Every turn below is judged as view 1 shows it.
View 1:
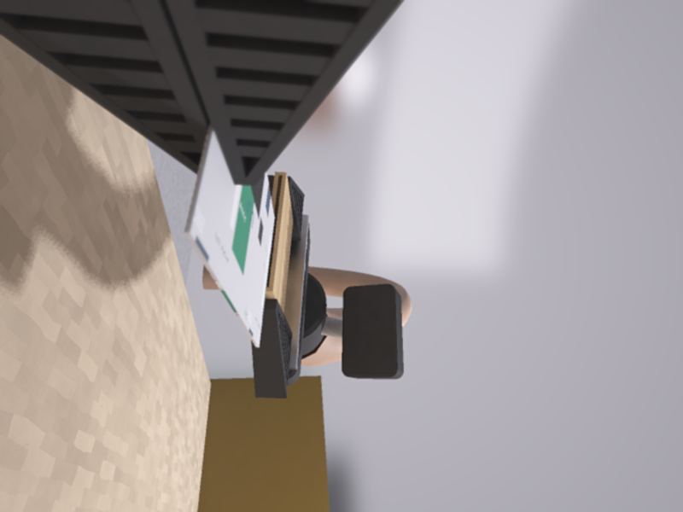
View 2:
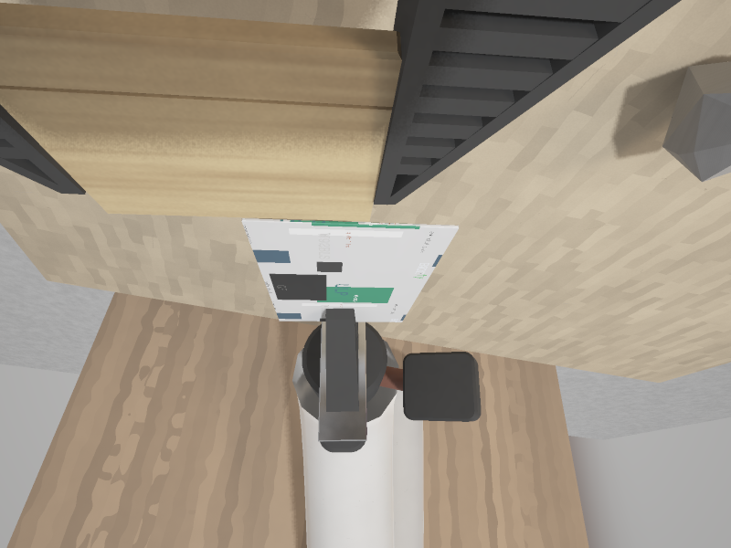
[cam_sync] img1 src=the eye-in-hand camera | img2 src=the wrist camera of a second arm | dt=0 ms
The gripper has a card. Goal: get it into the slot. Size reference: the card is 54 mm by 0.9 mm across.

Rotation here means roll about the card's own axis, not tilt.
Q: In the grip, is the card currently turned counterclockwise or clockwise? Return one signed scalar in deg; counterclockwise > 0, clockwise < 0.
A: 0
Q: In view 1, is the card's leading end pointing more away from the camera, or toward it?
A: away
